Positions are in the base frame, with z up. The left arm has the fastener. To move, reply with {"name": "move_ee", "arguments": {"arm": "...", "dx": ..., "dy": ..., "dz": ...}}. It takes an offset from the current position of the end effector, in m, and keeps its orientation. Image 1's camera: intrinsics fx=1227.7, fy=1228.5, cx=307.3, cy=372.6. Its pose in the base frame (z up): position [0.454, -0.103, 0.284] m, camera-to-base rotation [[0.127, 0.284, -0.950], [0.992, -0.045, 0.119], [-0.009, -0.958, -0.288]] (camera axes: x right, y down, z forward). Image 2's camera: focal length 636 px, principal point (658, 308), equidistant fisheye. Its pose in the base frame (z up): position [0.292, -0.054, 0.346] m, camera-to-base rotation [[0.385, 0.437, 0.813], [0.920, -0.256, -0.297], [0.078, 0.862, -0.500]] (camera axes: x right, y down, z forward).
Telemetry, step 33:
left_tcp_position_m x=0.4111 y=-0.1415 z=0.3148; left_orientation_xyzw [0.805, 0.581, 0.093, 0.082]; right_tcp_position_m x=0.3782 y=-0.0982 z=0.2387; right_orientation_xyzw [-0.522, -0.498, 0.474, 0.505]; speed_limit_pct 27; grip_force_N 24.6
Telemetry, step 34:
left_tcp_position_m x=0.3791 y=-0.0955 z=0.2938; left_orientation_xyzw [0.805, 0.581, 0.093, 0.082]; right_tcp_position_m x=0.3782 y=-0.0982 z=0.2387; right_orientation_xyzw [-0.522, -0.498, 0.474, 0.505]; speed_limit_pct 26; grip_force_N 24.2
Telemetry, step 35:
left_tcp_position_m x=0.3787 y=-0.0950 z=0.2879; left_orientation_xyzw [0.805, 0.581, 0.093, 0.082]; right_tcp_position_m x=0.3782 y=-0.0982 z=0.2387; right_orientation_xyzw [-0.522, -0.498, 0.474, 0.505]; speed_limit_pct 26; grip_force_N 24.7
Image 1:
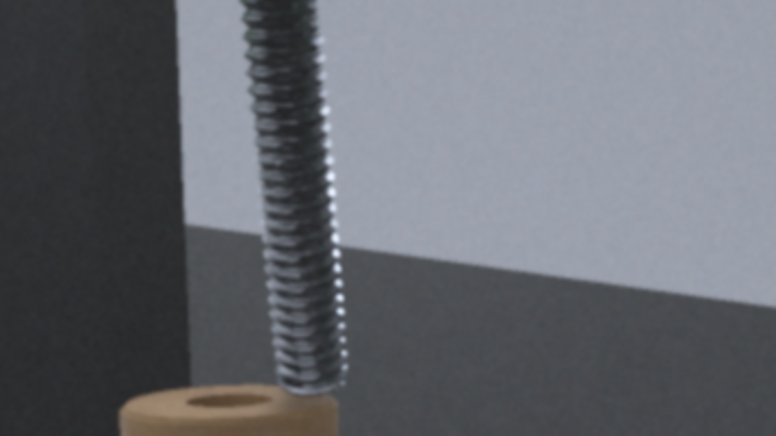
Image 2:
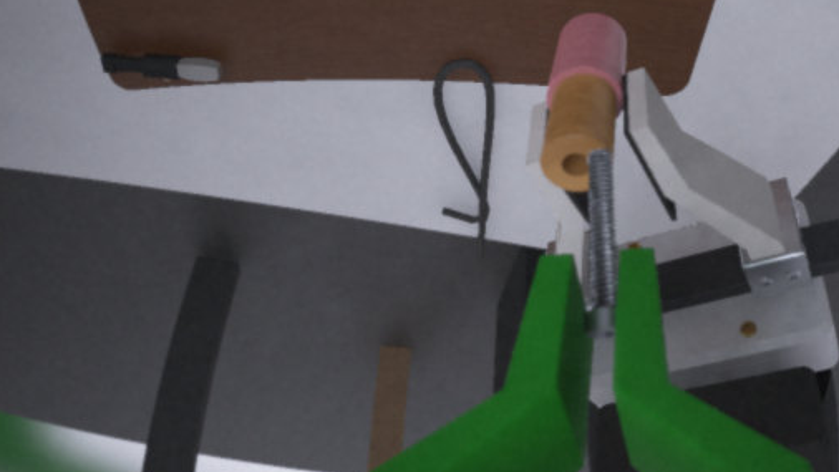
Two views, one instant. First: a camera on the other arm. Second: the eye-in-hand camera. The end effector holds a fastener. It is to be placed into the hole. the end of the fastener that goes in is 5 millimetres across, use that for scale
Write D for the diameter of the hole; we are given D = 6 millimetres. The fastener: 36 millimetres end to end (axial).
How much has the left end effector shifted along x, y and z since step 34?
x=-0.0004 y=0.0005 z=-0.0059
